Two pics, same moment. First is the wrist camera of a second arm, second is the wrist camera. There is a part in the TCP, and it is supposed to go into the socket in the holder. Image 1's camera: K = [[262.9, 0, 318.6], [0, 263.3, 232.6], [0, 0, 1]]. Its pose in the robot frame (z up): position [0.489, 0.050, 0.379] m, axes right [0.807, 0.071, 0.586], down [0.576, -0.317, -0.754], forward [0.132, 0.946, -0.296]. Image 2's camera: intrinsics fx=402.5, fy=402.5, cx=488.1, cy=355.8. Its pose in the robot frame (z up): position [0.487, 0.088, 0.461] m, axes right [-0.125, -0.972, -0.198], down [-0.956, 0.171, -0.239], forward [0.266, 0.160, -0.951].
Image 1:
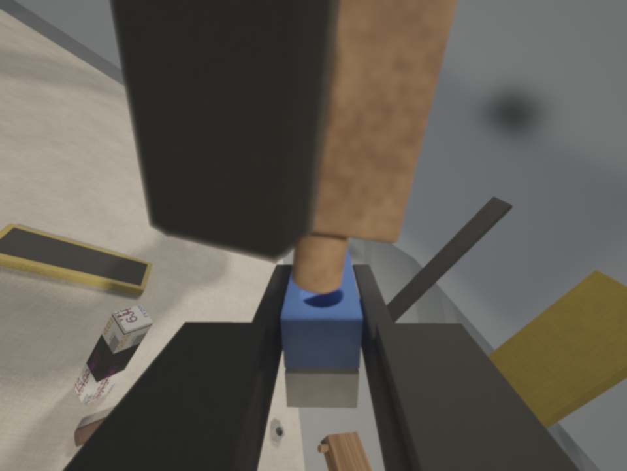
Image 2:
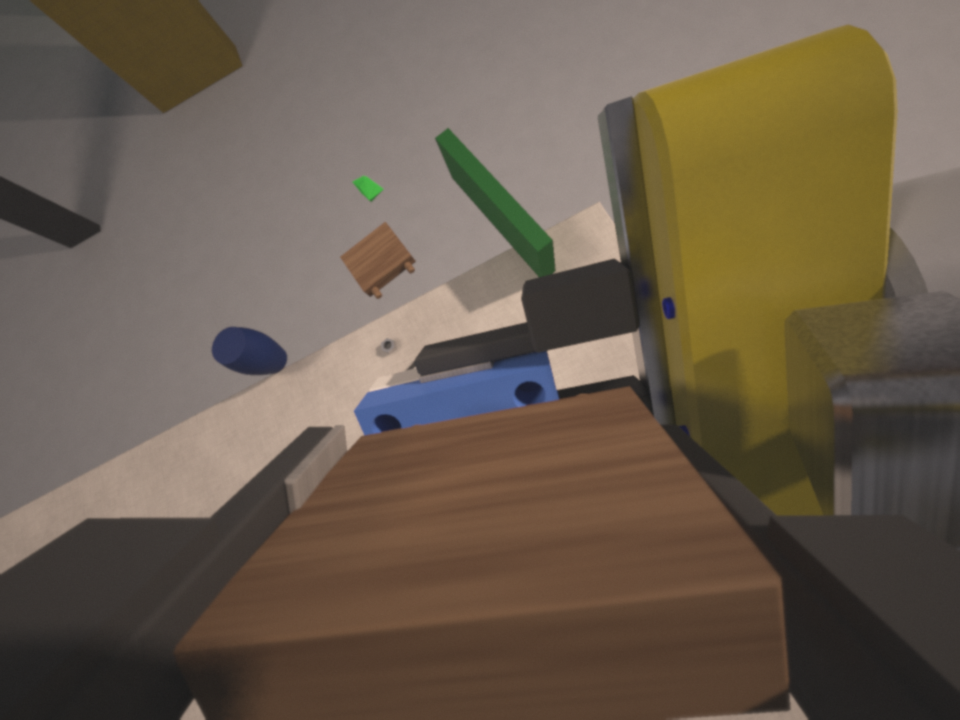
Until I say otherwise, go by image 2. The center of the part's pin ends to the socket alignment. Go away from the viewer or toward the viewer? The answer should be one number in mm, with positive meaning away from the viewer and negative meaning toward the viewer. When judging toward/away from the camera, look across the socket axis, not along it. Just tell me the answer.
5.1

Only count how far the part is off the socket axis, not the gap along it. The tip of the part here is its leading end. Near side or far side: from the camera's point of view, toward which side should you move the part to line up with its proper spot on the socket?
Far side

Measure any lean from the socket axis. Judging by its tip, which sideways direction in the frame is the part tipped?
Right

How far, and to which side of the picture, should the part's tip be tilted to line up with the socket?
3° to the left

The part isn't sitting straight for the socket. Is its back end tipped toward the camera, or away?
Toward

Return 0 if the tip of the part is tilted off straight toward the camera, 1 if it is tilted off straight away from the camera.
1

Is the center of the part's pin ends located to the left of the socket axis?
no

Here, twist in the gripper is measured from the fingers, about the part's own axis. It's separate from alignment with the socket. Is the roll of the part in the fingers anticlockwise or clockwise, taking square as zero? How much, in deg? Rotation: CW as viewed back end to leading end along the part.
anticlockwise, 12 degrees

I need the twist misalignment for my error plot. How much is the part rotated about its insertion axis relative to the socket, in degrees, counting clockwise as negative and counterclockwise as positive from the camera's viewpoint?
-2°
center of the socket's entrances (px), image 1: (322, 252)
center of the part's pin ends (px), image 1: (321, 233)
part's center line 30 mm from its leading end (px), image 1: (343, 76)
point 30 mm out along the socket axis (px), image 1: (322, 136)
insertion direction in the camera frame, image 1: [0.01, 0.94, 0.35]
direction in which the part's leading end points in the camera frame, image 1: [-0.13, 0.93, 0.35]
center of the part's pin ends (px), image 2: (499, 422)
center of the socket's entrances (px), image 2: (456, 412)
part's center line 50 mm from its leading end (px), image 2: (474, 583)
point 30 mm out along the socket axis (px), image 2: (437, 485)
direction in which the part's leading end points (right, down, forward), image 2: [0.09, -0.24, 0.97]
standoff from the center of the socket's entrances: 10.3 mm
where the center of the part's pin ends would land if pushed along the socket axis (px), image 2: (500, 402)
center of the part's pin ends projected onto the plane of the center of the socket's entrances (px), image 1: (322, 274)

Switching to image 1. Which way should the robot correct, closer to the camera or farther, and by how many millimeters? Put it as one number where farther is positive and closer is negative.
+12.6 mm

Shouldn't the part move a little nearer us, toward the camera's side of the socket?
No

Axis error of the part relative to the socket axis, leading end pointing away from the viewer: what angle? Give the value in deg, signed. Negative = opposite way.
0
